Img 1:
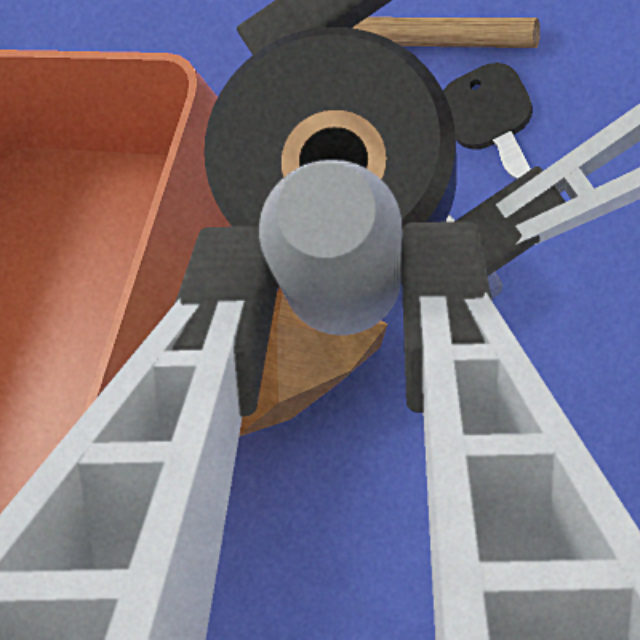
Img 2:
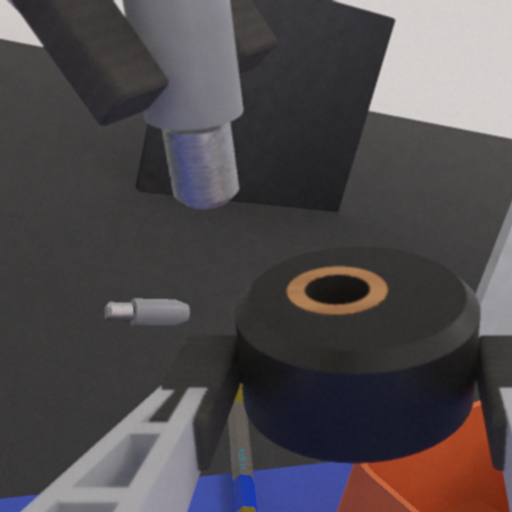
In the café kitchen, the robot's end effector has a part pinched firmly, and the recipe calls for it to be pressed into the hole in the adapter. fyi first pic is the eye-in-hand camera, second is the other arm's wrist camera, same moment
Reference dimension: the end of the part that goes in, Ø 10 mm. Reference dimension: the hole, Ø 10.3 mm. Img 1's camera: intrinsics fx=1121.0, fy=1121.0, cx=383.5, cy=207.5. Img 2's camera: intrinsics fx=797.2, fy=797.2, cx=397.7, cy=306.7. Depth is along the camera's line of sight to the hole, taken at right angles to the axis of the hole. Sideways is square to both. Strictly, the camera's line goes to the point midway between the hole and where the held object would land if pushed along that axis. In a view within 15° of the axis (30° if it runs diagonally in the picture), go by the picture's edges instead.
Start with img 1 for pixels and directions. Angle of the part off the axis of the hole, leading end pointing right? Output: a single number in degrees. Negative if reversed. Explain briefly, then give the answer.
Leading end at x=347, y=298
30 mm back along its center line: x=334, y=244
If it were straight, that would be at x=316, y=246
The difference has a component of 17.3 px right
At about 9.45 px/mm, that's 17.3 / 9.45 = 1.8 mm
Its back end leans asin(1.8 / 30) = 3° that way, so its leading end points left
So: -3
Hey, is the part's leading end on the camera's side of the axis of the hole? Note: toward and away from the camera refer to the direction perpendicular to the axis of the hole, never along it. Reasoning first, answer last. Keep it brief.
Img 1: leading end at x=347, y=298, hole at x=333, y=159
Img 2: leading end at x=207, y=199, hole at x=337, y=289
Let g be the gap along the axis, d the offset away from img 1's camera, and s the offset to the right in img 1
s ≈ -6.5 mm
In img 1 it looks -17.6 mm out along the axis: 0.32 g + 0.94 d + 0.06 s = -17.6
In img 2 it looks 14.7 mm out along the axis: 0.88 g - 0.1 d - 0.46 s = 14.7
Solving: g = 10.8 mm, d = -22.0 mm
So: Yes
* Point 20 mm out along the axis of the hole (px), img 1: x=314, y=113
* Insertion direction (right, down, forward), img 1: [0.08, 0.26, 0.96]
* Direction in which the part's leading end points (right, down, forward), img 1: [0.01, 0.27, 0.96]
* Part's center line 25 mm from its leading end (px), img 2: x=182, y=37
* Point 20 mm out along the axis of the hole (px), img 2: x=334, y=165
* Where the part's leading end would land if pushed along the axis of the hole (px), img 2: x=214, y=261
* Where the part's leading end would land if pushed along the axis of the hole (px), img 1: x=355, y=312
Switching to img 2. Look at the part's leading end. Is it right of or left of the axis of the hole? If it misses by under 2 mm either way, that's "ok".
Left
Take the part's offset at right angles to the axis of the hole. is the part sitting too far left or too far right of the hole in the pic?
too far left
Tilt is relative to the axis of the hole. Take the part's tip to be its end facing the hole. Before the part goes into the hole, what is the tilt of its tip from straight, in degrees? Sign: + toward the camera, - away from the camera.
-3°
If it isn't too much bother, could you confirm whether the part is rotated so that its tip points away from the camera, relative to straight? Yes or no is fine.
Yes
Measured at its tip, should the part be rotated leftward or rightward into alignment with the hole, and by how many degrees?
Leftward, 2°
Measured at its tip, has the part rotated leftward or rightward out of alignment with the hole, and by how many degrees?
Rightward, 2°
